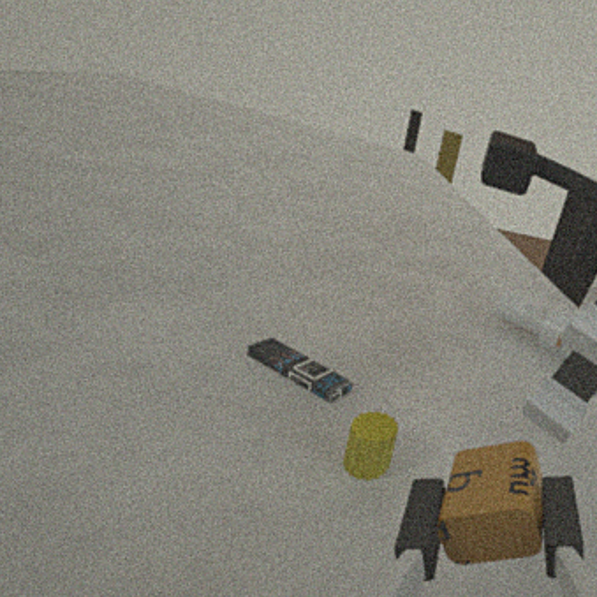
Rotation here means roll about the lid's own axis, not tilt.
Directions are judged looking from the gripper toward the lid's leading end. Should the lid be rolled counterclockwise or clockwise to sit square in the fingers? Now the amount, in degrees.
13 degrees clockwise
